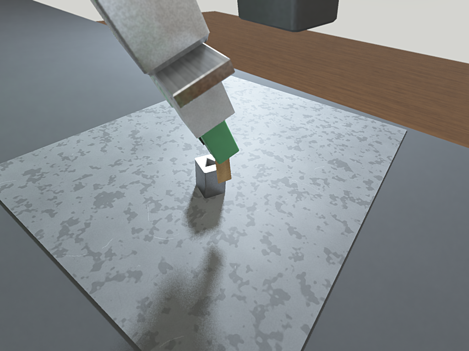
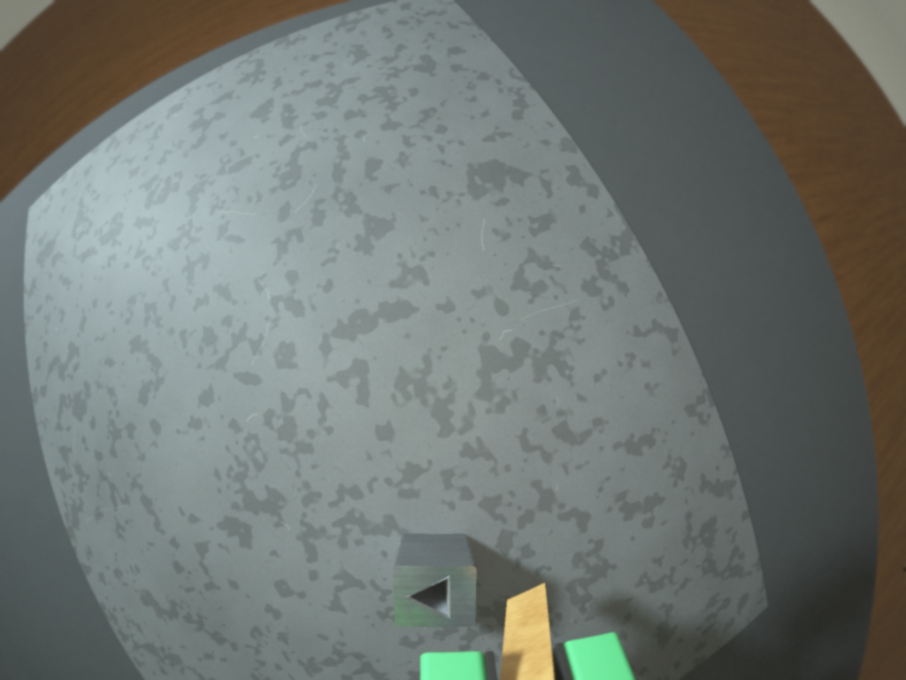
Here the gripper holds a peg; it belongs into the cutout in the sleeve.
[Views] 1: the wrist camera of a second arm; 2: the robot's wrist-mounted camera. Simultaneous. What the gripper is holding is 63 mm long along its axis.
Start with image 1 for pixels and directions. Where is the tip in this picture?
[223, 180]
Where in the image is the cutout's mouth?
[210, 162]
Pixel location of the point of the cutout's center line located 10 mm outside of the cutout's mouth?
[210, 151]
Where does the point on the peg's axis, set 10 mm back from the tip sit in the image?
[221, 167]
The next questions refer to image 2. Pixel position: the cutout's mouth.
[434, 597]
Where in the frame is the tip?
[531, 599]
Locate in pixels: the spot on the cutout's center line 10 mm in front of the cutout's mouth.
[435, 617]
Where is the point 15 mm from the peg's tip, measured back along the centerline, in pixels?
[532, 631]
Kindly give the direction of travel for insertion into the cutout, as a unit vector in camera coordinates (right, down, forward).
[-0.05, 0.17, 0.98]
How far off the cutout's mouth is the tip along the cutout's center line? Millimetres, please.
1.2 mm
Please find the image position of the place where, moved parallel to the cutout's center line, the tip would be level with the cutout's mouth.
[530, 597]
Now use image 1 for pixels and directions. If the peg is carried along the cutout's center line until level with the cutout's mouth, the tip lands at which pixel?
[223, 181]
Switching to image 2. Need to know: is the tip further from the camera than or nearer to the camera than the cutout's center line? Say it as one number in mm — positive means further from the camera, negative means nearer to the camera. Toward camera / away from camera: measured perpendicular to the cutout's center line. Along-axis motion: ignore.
+6.8
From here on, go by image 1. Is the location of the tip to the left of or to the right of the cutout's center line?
Right
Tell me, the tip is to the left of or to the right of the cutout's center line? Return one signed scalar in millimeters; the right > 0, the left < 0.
+9.3
